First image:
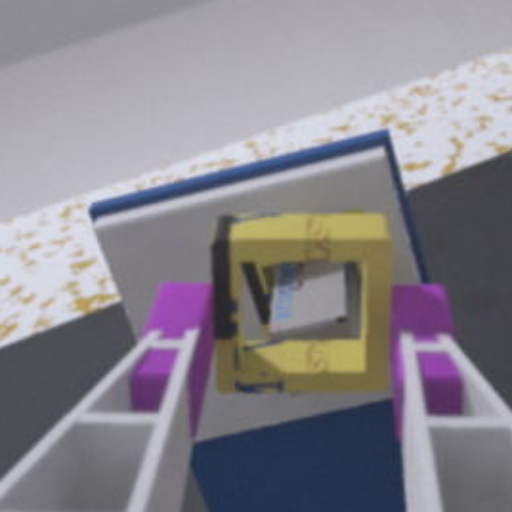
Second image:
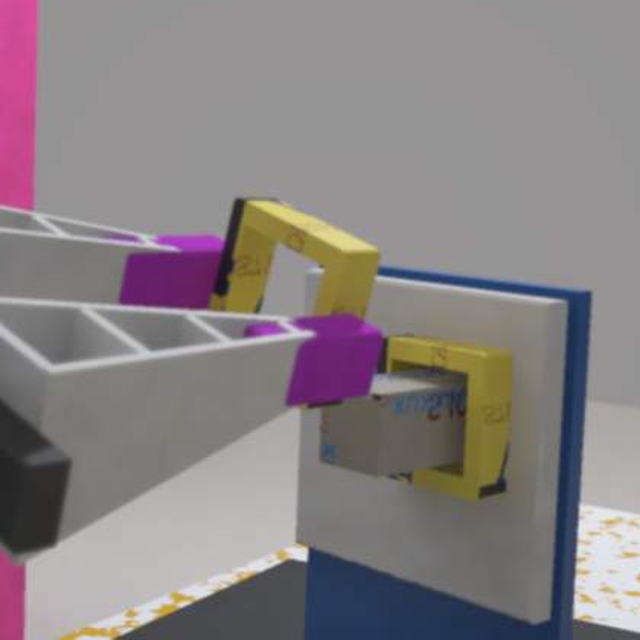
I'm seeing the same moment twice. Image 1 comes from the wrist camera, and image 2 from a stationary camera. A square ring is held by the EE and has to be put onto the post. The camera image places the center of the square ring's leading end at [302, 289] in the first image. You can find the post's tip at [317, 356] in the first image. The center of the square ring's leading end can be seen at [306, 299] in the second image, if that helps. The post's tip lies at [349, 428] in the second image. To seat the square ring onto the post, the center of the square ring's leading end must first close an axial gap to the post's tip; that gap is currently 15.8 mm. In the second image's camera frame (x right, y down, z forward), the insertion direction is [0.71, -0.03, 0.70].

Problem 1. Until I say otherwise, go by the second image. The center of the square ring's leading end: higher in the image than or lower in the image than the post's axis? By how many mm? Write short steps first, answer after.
Leading end at [306, 299], post at [349, 428]
Gap along the axis ≈ 15.8 mm
Pushed straight on, it lands at [372, 295]
Its miss has a component of 130.0 px up in the image
Scale that way ≈ 5.69 px/mm
Offset = 130.0 / 5.69 = 22.8 mm
Final answer: higher, 22.8 mm

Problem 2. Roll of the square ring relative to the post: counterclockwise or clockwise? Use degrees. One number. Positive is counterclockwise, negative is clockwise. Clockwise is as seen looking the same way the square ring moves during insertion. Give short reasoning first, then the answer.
Across its leading end, its midline runs from [287, 374] to [325, 222]
Matched to the post, that would run from [302, 380] to [310, 218]
So it's rolled about 16° clockwise
Final answer: -16

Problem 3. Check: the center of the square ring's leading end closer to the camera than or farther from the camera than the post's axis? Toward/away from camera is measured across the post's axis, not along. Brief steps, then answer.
The second image: leading end at [306, 299], post at [349, 428]
The first image: leading end at [302, 289], post at [317, 356]
Let g be the gap along the axis, d the offset away from the second image's camera, and s the offset downward in the second image
s ≈ -22.8 mm
In the second image it looks 3.7 mm out along the axis: 0.72 g + 0.7 d + 0.05 s = 3.7
In the first image it looks -2.7 mm across the axis (right is positive): -0.88 d + 0.48 s = -2.7
Solving: g = 15.8 mm, d = -9.4 mm
Final answer: closer
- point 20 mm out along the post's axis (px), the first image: [316, 431]
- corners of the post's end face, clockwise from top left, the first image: [269, 333], [345, 315], [365, 379], [290, 396]
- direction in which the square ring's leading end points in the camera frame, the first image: [-0.02, -0.31, 0.95]
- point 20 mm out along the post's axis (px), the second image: [264, 442]
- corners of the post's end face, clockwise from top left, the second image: [322, 381], [380, 394], [377, 477], [318, 461]
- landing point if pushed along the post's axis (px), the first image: [304, 240]
